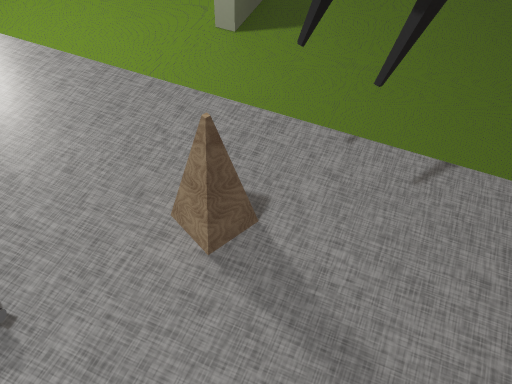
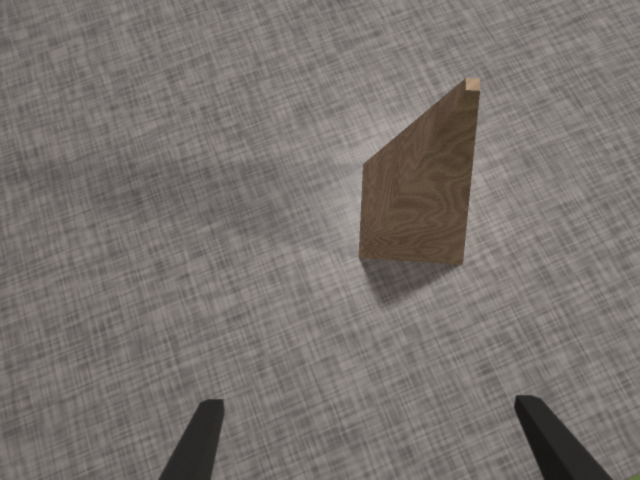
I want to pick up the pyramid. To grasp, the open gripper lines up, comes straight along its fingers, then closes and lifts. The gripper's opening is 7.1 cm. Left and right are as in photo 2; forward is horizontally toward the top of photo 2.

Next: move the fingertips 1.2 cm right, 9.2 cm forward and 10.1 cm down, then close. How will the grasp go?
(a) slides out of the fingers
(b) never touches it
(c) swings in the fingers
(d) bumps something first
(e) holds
d

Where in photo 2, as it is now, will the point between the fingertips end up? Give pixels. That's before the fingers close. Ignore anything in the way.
(370, 202)

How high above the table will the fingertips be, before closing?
4.0 cm

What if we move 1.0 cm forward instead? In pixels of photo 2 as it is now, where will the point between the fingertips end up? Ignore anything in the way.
(367, 362)

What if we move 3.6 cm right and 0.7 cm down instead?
(508, 402)
